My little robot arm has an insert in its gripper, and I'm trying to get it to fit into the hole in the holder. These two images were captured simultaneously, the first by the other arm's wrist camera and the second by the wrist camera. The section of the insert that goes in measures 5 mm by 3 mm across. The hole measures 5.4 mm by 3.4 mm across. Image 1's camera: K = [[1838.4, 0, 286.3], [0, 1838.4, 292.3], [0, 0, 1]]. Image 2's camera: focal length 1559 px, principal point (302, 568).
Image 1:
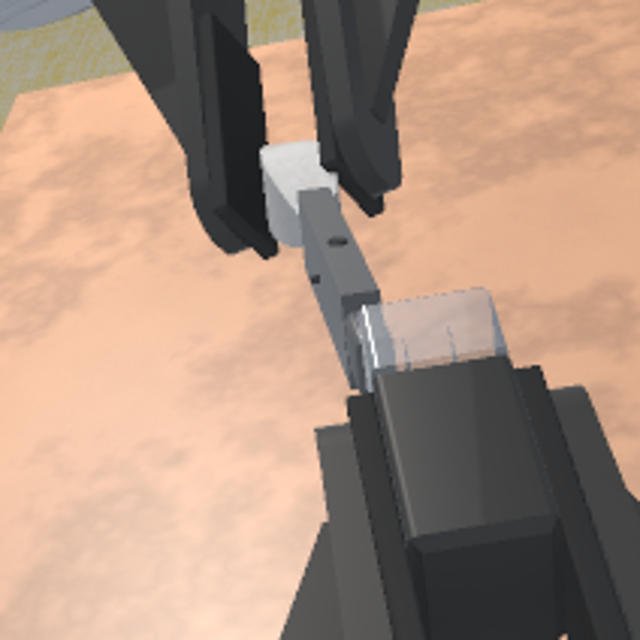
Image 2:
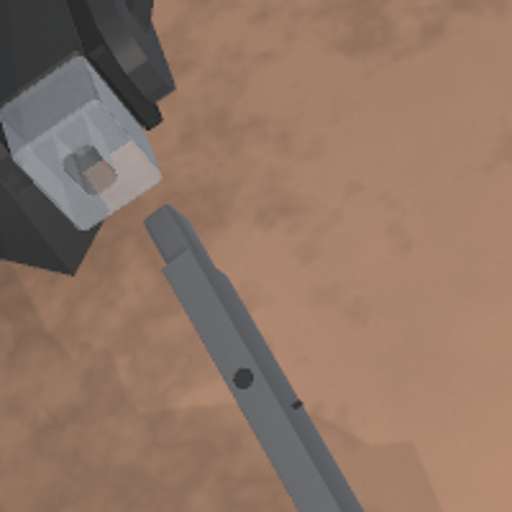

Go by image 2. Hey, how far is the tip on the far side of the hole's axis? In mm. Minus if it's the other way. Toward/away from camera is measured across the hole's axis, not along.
3.9
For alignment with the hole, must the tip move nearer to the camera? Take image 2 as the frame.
yes
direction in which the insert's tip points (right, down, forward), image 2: [-0.46, -0.83, 0.32]
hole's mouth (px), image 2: (89, 170)
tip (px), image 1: (377, 368)
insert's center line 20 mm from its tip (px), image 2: (265, 395)
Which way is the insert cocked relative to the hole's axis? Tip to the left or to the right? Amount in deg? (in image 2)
8° left
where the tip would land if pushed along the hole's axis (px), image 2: (151, 184)
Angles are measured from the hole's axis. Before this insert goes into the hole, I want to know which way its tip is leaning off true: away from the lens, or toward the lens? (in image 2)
Toward the lens
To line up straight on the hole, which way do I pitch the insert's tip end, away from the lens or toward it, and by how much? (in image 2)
Away from the lens, 17°
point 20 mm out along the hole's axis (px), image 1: (388, 199)
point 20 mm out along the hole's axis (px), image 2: (141, 317)
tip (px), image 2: (165, 221)
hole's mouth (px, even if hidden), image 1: (428, 354)
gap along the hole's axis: 5.5 mm
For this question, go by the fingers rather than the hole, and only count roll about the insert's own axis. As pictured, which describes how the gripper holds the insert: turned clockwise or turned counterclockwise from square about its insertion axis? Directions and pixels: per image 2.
It's held turned counterclockwise from square.
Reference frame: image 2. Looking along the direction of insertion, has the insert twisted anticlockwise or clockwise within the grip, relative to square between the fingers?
anticlockwise
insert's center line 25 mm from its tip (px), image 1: (334, 267)
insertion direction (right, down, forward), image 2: [-0.29, -0.76, 0.58]
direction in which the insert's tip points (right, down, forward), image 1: [0.11, 0.32, -0.94]
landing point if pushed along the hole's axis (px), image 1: (387, 414)
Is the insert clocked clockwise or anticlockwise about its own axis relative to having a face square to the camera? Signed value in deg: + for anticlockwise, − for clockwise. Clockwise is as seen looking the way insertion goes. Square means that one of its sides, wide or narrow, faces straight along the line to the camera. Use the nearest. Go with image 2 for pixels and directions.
13
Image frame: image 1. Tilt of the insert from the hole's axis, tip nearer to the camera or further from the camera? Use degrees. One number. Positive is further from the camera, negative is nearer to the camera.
-18
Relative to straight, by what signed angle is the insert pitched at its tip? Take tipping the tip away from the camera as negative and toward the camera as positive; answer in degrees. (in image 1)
+18°
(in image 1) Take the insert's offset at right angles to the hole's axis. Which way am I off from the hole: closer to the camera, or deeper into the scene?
Deeper into the scene.
